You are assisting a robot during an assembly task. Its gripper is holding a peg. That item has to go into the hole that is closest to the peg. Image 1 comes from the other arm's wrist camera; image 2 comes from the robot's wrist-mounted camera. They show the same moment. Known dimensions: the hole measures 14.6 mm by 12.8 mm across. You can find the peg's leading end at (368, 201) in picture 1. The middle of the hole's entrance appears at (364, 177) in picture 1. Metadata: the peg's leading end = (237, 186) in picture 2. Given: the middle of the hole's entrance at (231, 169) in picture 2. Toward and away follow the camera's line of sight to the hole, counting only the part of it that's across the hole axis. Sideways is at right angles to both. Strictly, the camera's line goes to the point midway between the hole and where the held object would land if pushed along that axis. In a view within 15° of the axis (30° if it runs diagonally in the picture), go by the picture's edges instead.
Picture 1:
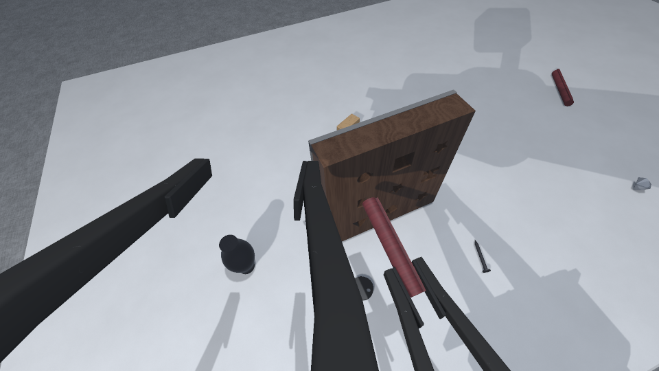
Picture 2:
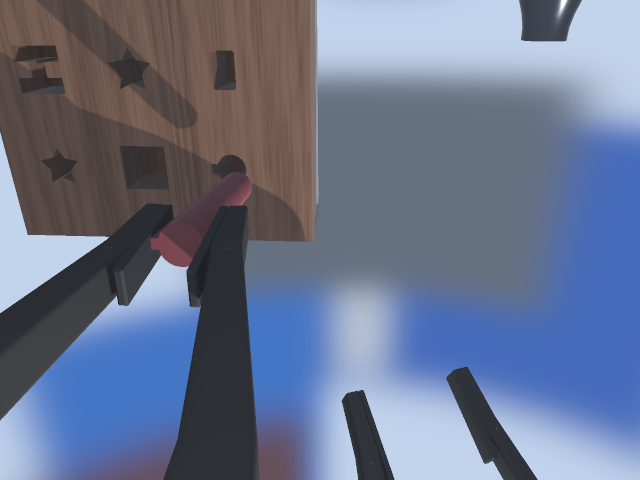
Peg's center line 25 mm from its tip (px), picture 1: (383, 230)
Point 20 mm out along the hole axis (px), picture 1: (375, 196)
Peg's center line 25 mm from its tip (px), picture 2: (223, 201)
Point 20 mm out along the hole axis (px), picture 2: (219, 184)
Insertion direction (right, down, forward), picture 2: [0.07, -0.41, 0.91]
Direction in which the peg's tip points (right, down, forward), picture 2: [0.03, -0.29, 0.96]
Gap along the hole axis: 21.5 mm
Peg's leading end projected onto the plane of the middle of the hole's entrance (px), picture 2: (248, 170)
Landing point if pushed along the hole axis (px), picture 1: (356, 180)
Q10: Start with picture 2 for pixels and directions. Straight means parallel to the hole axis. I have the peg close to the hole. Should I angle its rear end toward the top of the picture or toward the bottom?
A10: Bottom
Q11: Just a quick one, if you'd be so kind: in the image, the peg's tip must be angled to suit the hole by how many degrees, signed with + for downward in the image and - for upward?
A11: -7°
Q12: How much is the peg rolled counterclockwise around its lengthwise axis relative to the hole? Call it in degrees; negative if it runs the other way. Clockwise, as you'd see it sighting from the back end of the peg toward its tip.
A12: -1
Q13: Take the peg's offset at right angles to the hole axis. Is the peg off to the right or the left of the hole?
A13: It's off to the right.
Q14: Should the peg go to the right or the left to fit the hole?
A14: It should go to the left.
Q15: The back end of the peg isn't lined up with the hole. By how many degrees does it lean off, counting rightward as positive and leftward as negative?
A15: +2°
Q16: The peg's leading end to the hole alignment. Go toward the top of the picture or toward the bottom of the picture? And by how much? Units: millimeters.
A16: 0.2 mm up
